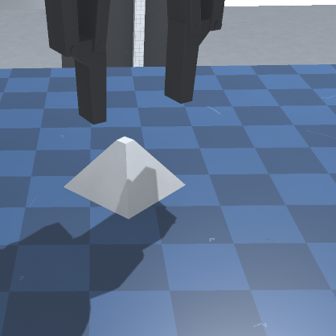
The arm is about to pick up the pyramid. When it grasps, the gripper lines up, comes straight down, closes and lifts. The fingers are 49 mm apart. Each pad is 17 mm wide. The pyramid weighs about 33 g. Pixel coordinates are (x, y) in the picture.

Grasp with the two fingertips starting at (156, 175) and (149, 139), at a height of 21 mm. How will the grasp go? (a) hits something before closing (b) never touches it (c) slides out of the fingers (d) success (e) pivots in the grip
c
